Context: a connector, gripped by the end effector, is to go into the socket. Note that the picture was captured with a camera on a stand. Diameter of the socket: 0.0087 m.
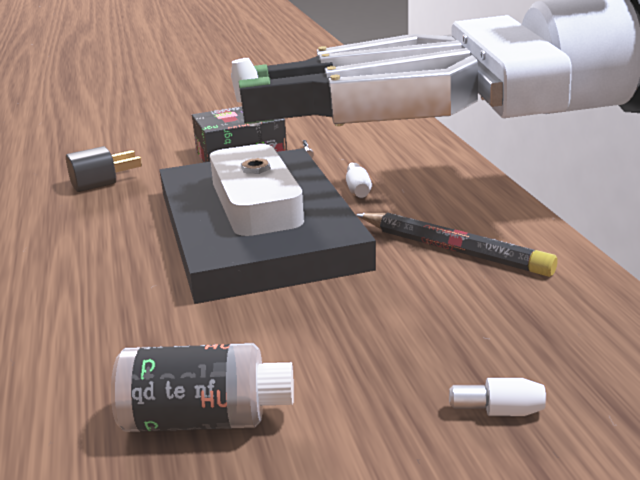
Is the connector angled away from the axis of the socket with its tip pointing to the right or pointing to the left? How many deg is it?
right, 8°
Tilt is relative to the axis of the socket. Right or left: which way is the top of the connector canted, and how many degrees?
Left, 8 degrees
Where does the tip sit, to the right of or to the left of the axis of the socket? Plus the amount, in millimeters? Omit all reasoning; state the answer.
right, 1.7 mm
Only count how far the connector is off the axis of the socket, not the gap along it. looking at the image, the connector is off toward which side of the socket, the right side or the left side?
the right side
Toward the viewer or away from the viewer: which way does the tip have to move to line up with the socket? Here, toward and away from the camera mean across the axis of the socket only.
toward
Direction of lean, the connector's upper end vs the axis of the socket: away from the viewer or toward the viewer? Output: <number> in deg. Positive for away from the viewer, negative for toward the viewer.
6
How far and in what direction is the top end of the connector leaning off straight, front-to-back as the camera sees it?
6° away from the camera
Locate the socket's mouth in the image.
(255, 163)
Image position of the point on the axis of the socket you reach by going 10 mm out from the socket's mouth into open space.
(253, 145)
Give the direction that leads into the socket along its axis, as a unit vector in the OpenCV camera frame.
[0.04, 0.89, 0.45]
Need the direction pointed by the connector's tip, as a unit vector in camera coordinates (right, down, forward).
[0.19, 0.91, 0.36]
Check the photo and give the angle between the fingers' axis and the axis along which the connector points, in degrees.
95°
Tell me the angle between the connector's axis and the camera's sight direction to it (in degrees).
77°
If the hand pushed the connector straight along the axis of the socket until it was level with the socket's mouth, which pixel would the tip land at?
(258, 161)
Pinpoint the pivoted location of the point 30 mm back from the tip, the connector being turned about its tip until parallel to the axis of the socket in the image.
(250, 68)
